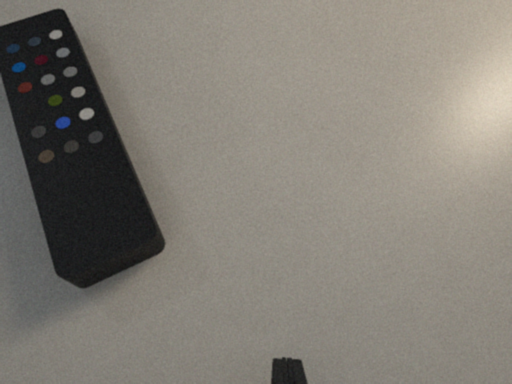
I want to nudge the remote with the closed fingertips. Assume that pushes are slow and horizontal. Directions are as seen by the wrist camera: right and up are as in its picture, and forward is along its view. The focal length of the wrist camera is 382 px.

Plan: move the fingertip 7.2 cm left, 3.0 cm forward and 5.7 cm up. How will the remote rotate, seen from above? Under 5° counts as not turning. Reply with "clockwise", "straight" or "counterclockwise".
straight

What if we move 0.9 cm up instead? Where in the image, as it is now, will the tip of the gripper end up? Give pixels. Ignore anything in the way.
[286, 341]

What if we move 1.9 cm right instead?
[337, 366]
